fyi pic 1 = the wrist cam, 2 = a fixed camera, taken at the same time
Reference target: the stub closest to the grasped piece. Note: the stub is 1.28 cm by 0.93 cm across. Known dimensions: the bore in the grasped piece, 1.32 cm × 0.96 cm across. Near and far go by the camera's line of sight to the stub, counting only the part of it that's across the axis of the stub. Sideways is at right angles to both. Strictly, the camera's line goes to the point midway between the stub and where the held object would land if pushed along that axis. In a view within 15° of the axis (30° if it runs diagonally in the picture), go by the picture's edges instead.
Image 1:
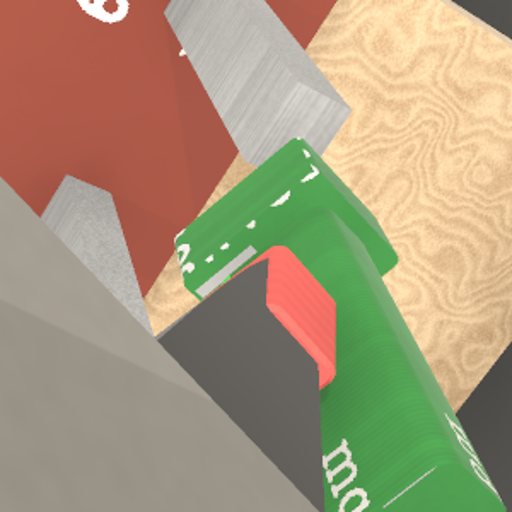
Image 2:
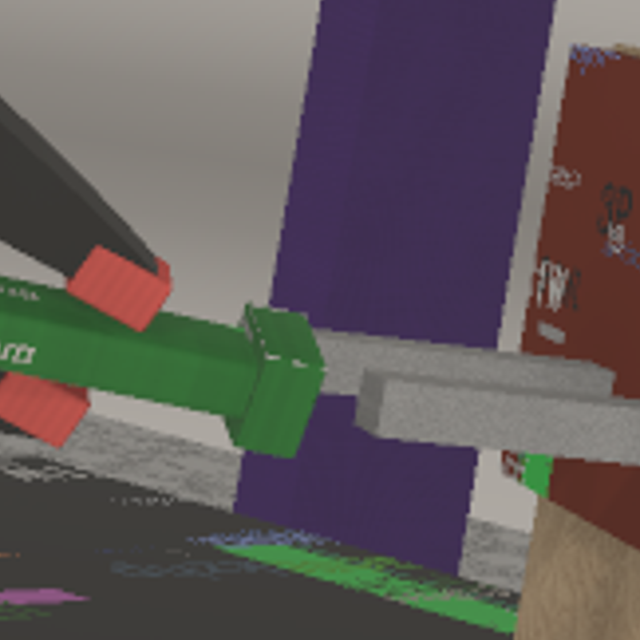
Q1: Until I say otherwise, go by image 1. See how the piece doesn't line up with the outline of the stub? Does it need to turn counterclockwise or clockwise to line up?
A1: counterclockwise
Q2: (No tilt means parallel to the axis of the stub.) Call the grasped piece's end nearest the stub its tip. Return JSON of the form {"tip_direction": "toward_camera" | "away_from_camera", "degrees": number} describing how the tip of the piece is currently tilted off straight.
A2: {"tip_direction": "away_from_camera", "degrees": 5}
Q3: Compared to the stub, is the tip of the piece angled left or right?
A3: Right.
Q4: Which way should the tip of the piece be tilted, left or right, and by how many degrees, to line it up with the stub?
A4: Left, 3 degrees
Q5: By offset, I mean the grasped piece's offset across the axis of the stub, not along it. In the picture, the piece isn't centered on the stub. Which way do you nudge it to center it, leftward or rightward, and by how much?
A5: Rightward, 8.7 mm
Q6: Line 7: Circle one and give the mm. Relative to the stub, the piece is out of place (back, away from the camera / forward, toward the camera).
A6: Back, away from the camera, 4.9 mm
